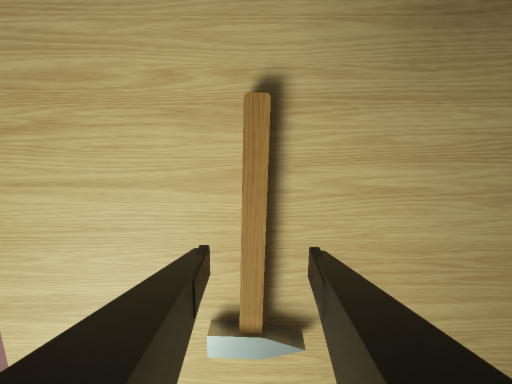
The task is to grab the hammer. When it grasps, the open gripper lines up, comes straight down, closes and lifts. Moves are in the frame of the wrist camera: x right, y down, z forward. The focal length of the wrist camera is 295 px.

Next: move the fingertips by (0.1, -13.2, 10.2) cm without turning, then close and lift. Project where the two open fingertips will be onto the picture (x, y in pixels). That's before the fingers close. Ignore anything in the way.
(229, 74) and (287, 74)

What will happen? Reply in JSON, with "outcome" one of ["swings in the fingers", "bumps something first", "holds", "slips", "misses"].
{"outcome": "misses"}
